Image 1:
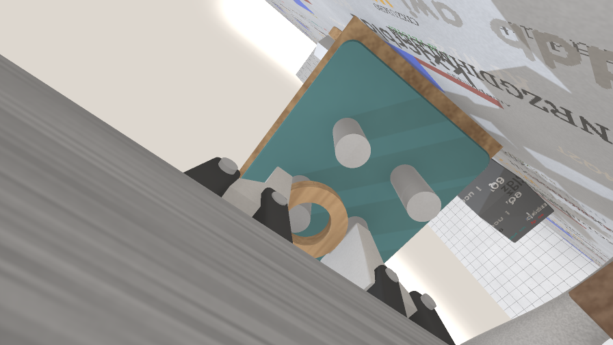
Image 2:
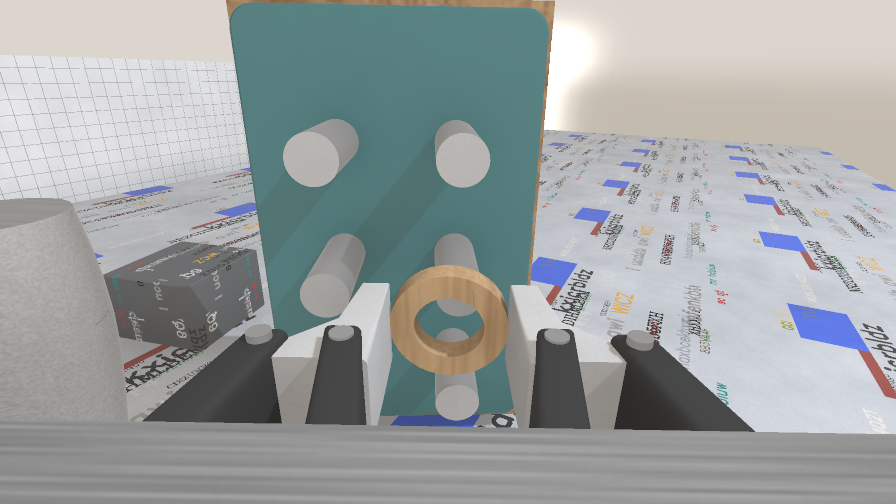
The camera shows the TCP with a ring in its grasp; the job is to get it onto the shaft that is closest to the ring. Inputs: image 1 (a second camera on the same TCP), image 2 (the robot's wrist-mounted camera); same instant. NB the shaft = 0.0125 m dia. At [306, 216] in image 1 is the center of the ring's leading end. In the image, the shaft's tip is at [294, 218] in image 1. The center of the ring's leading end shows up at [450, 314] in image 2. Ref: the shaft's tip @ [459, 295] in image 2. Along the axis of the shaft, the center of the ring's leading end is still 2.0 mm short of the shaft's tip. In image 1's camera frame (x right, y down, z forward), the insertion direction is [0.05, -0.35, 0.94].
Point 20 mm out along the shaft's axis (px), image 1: [288, 248]
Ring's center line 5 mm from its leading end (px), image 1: [307, 223]
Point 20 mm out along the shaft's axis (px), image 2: [465, 337]
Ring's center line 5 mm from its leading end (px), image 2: [448, 326]
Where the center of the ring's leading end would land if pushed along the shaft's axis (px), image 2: [449, 310]
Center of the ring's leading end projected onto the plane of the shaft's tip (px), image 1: [306, 214]
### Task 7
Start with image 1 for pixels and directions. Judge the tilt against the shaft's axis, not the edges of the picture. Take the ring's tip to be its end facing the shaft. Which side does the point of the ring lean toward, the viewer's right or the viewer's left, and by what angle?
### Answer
The viewer's left, 7°
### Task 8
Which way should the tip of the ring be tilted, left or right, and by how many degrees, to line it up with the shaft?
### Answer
Right, 7 degrees
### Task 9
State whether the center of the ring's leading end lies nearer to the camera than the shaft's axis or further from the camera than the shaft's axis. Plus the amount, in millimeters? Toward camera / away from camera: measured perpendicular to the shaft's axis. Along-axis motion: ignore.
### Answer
Nearer, 2.7 mm
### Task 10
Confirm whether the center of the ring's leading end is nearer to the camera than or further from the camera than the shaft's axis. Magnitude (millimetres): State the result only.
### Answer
Nearer, 2.7 mm
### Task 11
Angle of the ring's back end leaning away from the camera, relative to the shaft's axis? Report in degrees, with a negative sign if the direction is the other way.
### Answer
-2
